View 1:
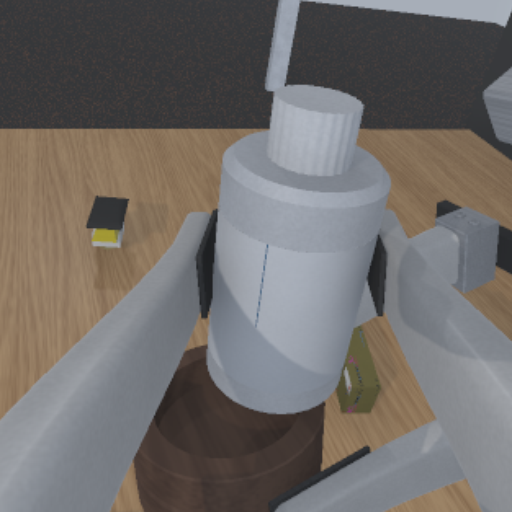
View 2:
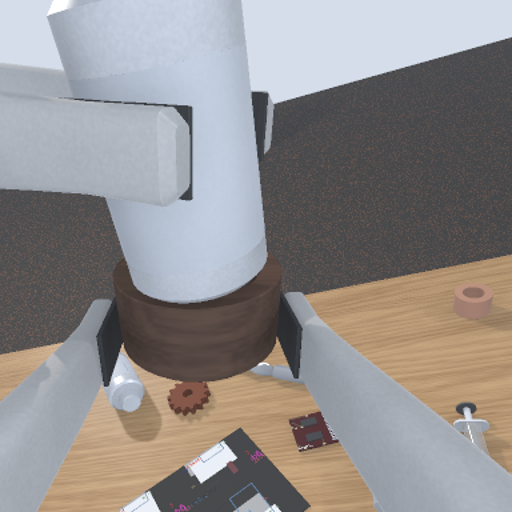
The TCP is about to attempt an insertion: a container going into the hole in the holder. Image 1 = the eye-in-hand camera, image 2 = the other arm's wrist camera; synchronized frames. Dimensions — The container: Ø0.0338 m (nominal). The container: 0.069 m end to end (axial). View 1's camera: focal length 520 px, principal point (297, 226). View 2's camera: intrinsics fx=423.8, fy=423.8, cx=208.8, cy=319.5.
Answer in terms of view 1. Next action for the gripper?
Swing the container's rear end 7° left and 7° farther from the camera, pivoting on its leading end. Shift the container 11.4 mm left and 5.7 mm closer to the camera. Then guide it straight in.
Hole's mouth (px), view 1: (228, 399)
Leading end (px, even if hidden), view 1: (273, 364)
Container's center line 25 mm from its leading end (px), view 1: (287, 285)
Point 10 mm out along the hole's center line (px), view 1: (227, 366)
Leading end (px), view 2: (200, 268)
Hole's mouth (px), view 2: (197, 266)
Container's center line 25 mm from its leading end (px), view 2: (179, 168)
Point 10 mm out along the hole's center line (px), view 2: (196, 232)
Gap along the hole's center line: 5.4 mm
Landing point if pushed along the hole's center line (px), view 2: (200, 287)
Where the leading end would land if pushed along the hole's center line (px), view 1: (273, 381)
